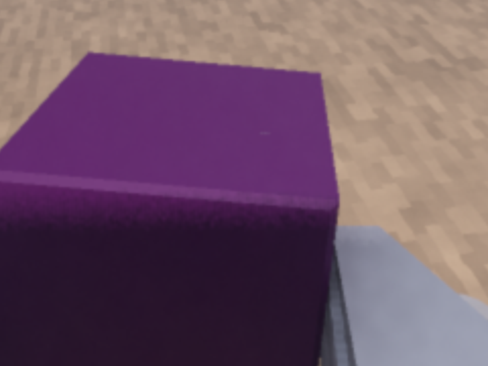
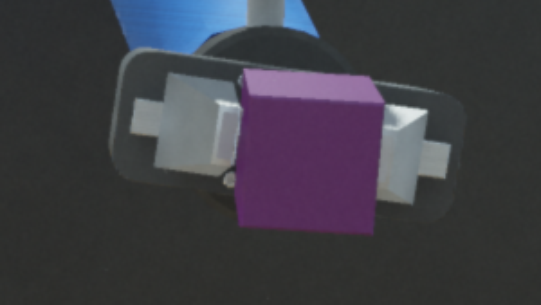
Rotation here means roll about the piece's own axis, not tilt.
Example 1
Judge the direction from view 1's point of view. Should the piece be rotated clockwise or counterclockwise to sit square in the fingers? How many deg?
counterclockwise, 5 degrees
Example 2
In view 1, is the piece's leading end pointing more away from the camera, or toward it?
away
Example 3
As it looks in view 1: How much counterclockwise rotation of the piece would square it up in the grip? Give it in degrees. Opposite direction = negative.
+5
